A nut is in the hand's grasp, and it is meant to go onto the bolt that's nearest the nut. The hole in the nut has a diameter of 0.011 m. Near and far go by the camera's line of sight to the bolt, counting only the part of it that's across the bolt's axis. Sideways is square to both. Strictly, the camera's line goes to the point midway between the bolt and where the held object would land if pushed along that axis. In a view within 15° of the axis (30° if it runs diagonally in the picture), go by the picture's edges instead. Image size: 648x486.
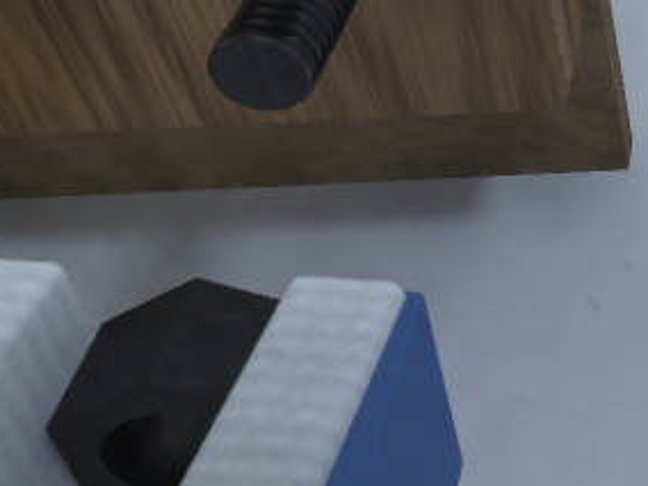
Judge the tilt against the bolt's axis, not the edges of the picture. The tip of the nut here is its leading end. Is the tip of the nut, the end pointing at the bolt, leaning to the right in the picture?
No

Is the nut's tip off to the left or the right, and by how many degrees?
The left, 2.2°

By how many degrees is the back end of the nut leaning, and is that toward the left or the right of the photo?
2.2°, toward the right.

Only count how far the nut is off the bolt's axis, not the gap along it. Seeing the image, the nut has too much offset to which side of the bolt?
The right

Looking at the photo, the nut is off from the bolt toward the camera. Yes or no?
No

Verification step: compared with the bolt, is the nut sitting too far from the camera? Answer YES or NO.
YES

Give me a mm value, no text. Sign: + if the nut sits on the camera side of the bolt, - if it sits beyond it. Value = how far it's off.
-3
